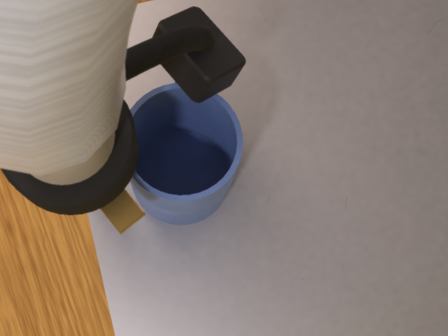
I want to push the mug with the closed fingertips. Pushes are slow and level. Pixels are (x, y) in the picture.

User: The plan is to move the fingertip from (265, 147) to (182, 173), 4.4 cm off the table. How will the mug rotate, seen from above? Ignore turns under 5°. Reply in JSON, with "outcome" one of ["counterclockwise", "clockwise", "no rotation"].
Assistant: {"outcome": "clockwise"}
